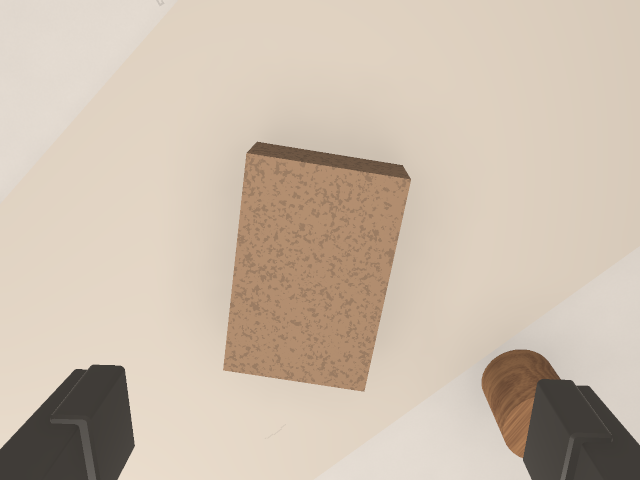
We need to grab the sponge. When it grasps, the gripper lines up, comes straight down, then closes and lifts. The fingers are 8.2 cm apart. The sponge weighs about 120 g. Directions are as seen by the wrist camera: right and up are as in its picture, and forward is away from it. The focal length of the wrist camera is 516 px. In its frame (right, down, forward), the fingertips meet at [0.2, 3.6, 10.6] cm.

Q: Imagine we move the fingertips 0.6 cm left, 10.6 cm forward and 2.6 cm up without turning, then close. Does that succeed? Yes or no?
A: Yes

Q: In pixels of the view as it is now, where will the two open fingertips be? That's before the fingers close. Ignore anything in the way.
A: [210, 261] and [409, 266]
